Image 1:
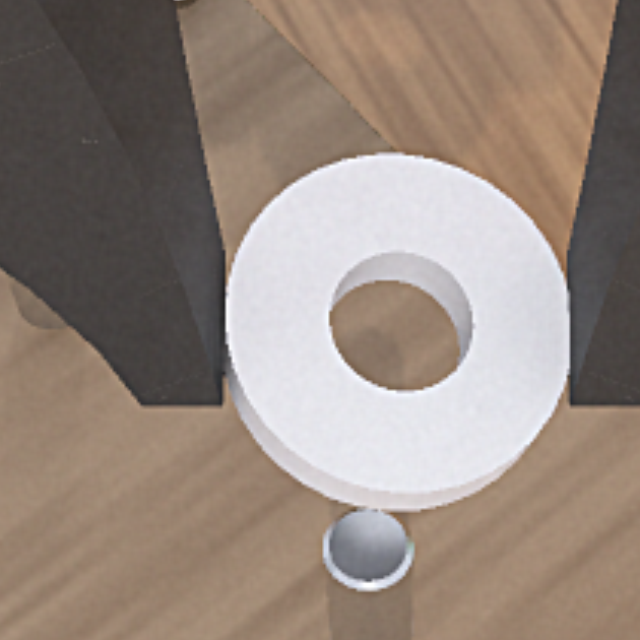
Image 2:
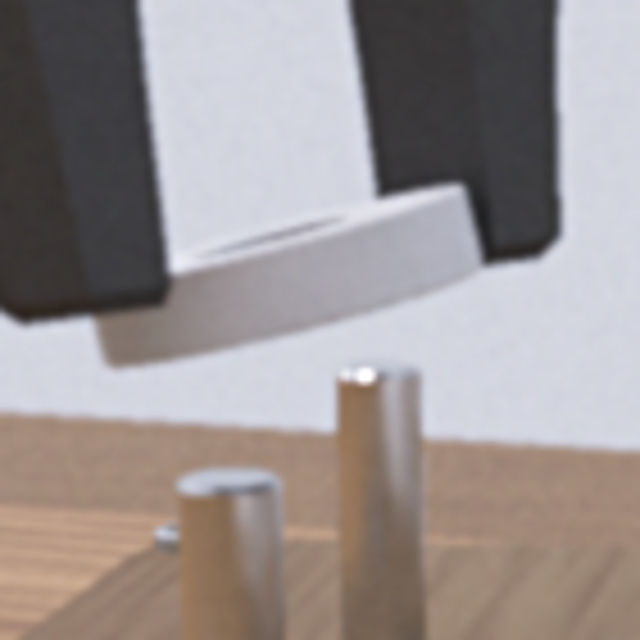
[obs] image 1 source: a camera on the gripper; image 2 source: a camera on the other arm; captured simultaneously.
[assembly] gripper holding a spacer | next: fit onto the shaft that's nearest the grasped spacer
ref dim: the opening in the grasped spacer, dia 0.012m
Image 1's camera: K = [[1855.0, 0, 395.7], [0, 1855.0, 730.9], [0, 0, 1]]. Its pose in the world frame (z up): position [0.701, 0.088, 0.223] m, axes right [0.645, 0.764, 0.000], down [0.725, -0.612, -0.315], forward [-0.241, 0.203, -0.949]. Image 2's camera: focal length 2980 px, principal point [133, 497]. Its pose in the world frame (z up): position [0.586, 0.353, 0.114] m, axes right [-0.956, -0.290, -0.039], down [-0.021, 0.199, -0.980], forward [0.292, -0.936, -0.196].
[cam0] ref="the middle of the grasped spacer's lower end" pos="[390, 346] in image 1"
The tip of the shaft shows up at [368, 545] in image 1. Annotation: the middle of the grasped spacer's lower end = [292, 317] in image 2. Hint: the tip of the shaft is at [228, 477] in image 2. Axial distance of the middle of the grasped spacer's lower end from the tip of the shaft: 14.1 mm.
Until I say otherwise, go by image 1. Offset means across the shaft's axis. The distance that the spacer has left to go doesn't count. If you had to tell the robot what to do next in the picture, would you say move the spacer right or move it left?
I'd say move it left.

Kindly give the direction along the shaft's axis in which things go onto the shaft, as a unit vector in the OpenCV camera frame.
[0.00, 0.32, 0.95]

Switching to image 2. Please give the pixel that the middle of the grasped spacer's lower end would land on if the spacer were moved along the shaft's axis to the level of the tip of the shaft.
[297, 503]

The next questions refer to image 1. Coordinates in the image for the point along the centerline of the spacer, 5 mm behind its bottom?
[399, 326]

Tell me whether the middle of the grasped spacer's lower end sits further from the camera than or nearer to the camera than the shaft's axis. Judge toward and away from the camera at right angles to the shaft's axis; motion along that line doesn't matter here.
further

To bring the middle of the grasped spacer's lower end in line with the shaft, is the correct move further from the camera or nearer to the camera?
nearer

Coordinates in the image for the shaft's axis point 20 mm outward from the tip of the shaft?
[364, 442]

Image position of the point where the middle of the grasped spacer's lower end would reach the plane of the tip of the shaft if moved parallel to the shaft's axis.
[391, 424]

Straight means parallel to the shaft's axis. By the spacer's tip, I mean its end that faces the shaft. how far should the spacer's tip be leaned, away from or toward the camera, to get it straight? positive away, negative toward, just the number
-10°

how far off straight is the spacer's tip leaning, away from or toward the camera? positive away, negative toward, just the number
+10°

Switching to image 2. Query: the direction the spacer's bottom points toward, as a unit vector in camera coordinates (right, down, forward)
[0.26, 0.96, 0.12]

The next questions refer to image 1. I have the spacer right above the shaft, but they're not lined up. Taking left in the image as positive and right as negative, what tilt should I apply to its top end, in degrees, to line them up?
8°

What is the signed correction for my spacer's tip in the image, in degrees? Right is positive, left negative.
8°

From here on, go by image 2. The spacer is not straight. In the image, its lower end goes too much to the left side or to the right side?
right

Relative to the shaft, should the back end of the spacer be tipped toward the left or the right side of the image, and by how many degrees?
Toward the right side, 13 degrees
